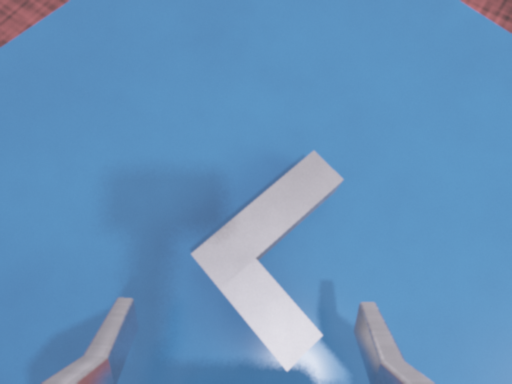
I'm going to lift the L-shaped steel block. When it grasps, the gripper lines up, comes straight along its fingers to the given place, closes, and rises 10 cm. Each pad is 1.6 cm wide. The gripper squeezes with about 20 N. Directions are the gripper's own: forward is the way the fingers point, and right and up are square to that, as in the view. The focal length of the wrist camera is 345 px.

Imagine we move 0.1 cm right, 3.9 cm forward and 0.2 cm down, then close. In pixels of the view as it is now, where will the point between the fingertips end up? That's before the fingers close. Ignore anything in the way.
[251, 255]

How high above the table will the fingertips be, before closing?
1.4 cm

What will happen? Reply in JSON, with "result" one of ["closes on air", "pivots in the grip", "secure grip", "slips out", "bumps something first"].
{"result": "secure grip"}
